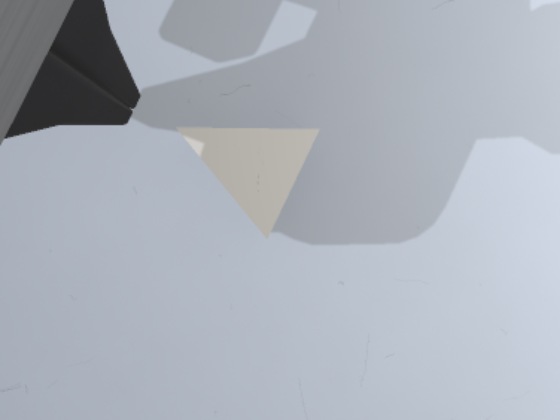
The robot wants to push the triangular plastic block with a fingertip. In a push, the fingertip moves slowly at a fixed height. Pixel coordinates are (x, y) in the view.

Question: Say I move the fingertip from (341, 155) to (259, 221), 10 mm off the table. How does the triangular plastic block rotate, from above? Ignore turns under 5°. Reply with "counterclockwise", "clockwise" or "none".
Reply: clockwise
